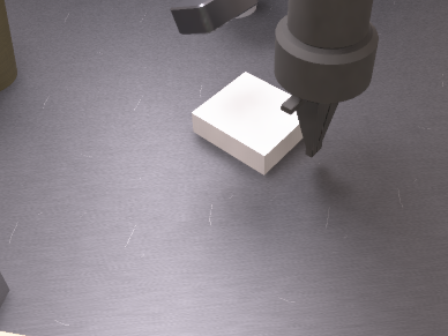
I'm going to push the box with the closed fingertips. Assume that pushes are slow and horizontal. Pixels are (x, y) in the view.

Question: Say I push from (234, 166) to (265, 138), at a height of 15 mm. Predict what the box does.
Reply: It slides, and turns counterclockwise by about 20° (seen from above).
